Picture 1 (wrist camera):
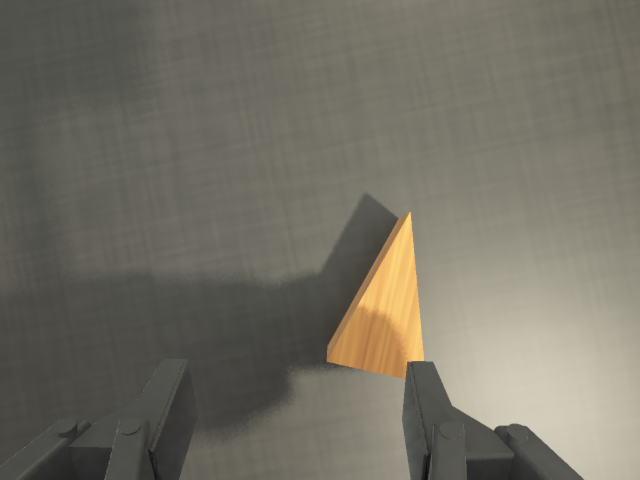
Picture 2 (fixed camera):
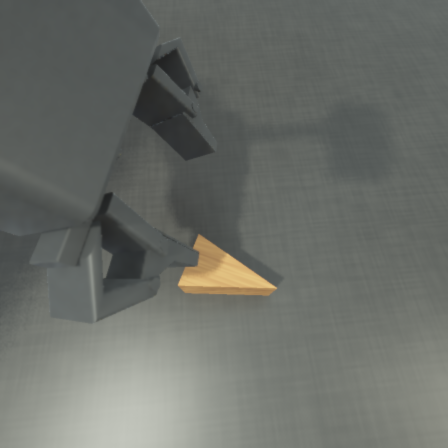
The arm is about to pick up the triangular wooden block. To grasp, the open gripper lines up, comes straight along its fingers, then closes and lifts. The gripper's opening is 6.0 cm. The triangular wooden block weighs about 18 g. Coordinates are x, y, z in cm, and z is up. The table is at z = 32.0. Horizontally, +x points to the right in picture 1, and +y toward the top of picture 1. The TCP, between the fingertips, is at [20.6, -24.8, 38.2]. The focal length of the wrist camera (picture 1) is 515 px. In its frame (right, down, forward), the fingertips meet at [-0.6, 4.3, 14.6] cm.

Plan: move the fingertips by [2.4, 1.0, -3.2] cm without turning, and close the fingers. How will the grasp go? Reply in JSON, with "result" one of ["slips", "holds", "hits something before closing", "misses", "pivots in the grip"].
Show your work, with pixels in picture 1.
Open fingertips: [288, 338] and [463, 339]
Their height above the table: 3.0 cm
Way in: clear.
The fingers overlap it by 0.8 cm from their tips.
Width at the pads: 3.3 cm
Once gripped, the pads press on it head-on.
Weight: about 18 g
Center of mass: [383, 313]
The pads can hold that.
Answer: {"result": "holds"}

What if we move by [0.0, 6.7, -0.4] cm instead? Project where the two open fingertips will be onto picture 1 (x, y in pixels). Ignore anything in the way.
[199, 159] and [400, 159]

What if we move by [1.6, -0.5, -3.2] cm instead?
[262, 382] and [437, 384]
